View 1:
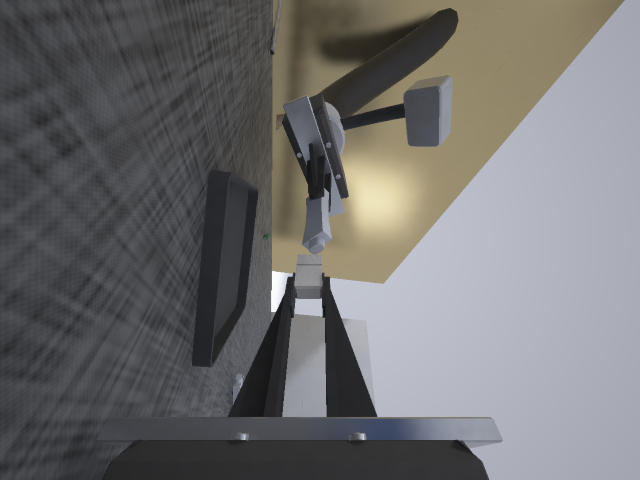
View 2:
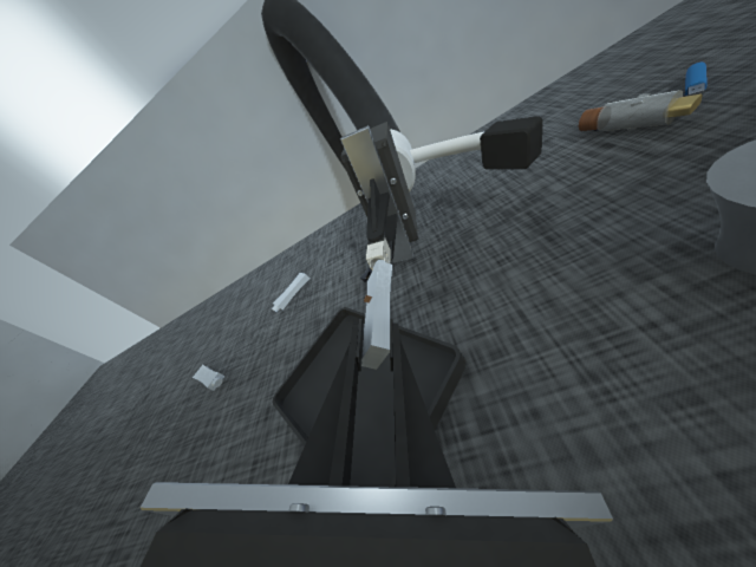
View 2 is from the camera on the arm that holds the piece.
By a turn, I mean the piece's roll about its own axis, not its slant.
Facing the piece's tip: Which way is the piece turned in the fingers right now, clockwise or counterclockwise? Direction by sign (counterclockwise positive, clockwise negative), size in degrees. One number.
22
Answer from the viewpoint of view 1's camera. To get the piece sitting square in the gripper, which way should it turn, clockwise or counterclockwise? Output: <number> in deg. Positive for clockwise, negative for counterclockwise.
22
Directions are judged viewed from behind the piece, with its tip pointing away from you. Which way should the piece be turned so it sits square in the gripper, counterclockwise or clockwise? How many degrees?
Counterclockwise, 22°
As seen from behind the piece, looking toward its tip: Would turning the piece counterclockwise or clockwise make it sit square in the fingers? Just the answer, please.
Counterclockwise
